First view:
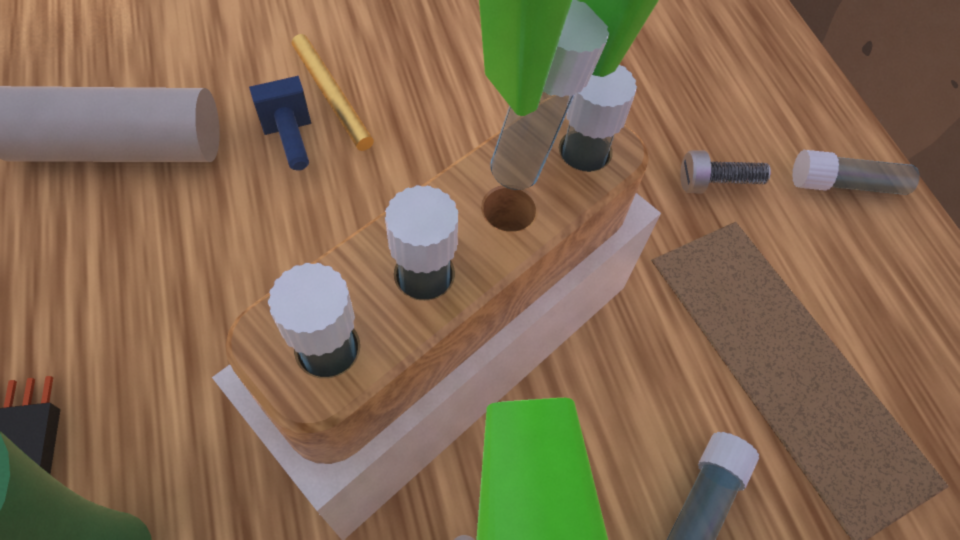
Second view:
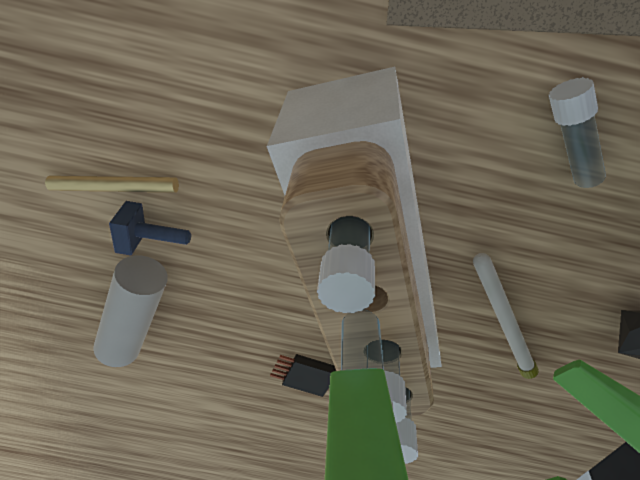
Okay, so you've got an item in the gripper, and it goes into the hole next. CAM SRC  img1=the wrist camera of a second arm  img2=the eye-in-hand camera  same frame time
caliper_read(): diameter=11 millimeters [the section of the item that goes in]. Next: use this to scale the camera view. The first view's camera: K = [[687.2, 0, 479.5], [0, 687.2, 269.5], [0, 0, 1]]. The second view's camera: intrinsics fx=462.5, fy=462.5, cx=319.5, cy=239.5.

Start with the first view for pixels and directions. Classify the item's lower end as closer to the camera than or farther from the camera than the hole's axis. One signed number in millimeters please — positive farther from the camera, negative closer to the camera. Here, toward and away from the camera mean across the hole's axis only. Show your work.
The first view: leading end at (513, 171), hole at (509, 208)
The second view: leading end at (360, 322), hole at (368, 299)
Let g be the gap along the axis, d the offset away from the first view's camera, and s the offset to the right in the first view
s ≈ -0.4 mm
In the first view it looks 7.9 mm out along the axis: 0.57 g + 0.82 d = 7.9
In the second view it looks 6.6 mm out along the axis: 0.72 g - 0.44 d - 0.53 s = 6.6
Solving: g = 10.4 mm, d = 2.4 mm
Answer: +2.4
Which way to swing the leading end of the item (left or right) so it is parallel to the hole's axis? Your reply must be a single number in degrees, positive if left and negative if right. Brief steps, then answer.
Leading end at (513, 171)
30 mm back along its center line: (553, 68)
If it were straight, that would be at (529, 70)
The difference has a component of 23.6 px right
At about 5.51 px/mm, that's 23.6 / 5.51 = 4.3 mm
Its rear end leans asin(4.3 / 30) = 8° that way, so its leading end points left
Answer: -8
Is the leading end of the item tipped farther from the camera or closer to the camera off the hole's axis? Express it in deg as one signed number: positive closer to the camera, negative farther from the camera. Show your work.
Leading end at (513, 171)
30 mm back along its center line: (553, 68)
If it were straight, that would be at (529, 70)
The difference has a component of 6.2 px farther from the camera
At about 3.99 px/mm, that's 6.2 / 3.99 = 1.6 mm
Its rear end leans asin(1.6 / 30) = 3° that way, so its leading end points closer to the camera
Answer: +3
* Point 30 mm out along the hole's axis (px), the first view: (523, 119)
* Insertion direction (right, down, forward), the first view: [-0.05, 0.49, 0.87]
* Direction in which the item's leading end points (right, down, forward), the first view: [-0.20, 0.51, 0.84]
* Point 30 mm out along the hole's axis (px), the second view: (366, 383)
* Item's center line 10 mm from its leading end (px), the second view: (361, 346)
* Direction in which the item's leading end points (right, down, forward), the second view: [0.05, -0.51, 0.86]
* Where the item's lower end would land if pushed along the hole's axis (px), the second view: (361, 296)
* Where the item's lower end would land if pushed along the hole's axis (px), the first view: (509, 199)
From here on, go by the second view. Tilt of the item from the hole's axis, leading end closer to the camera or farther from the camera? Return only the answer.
Farther
